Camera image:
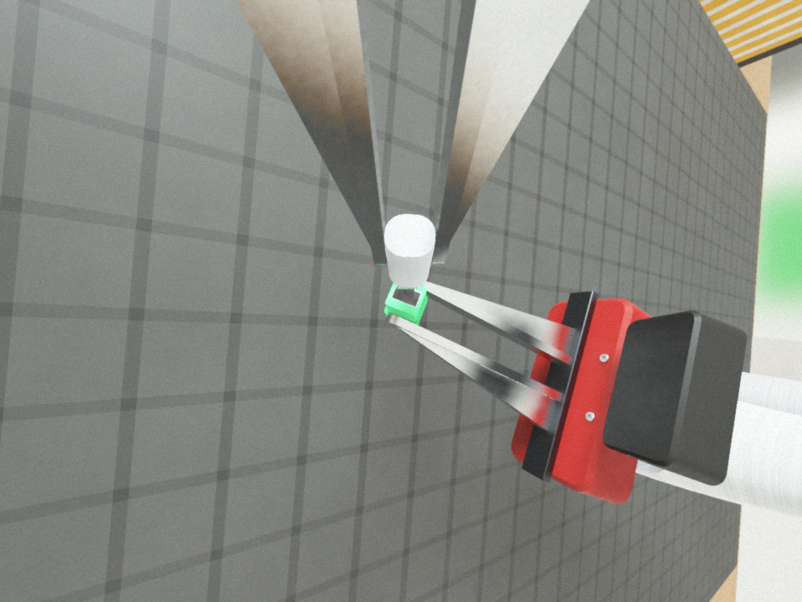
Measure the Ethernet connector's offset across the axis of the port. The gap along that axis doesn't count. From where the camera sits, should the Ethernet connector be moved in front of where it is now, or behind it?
in front
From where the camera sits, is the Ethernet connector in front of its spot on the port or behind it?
behind
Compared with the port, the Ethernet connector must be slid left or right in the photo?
Left
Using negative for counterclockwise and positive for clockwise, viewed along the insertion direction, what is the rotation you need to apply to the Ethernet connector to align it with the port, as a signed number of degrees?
+19°
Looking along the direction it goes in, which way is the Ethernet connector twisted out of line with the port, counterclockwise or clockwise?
It's twisted 19° counterclockwise out of line.
